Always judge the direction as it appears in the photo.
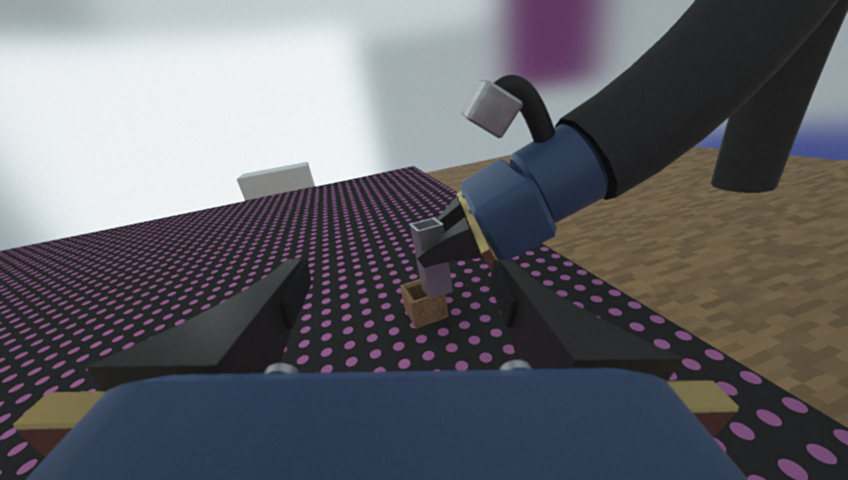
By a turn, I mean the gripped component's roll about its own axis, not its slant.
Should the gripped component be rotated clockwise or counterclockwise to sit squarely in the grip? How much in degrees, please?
19° clockwise
